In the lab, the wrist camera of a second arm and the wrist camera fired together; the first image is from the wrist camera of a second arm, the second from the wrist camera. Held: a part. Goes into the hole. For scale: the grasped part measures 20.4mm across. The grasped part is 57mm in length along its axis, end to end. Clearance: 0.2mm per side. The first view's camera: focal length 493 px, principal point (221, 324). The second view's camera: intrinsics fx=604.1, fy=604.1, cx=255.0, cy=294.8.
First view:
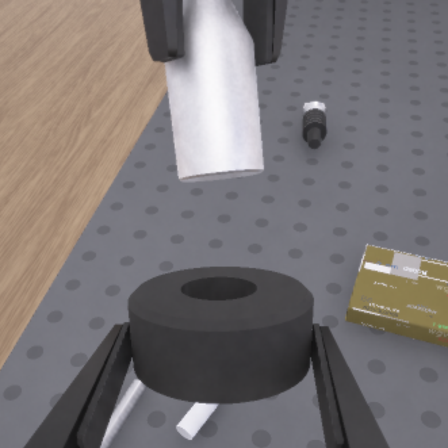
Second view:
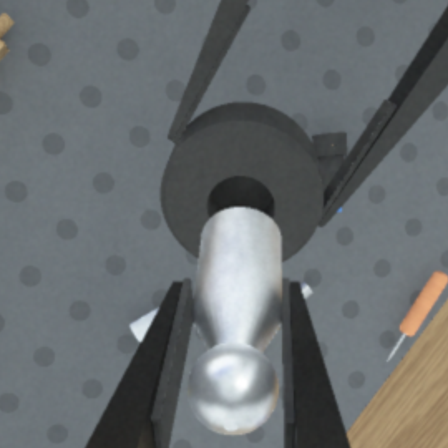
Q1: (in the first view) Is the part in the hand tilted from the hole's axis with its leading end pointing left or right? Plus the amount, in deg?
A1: 5° right
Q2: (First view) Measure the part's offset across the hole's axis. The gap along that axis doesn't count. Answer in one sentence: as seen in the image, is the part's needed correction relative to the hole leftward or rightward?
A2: Its needed correction is leftward.
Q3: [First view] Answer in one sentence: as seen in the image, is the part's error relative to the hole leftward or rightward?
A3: Its error is rightward.
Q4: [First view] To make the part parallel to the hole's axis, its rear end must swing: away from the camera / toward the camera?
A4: toward
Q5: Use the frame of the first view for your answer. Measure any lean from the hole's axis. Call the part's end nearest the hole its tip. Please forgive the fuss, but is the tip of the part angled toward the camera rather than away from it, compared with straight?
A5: Yes
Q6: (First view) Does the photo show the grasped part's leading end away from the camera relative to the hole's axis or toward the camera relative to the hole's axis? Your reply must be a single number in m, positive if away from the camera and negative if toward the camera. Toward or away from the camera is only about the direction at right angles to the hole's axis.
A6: -0.005
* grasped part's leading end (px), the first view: (221, 177)
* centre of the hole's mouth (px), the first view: (218, 287)
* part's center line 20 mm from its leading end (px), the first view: (212, 86)
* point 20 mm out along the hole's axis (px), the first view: (217, 213)
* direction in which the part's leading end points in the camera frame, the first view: [0.11, 0.97, 0.23]
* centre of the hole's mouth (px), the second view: (240, 208)
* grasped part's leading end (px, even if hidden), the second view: (241, 238)
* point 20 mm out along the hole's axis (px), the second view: (237, 239)
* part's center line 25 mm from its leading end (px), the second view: (237, 307)
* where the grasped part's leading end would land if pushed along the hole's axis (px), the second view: (245, 192)
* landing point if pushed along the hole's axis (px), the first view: (223, 294)
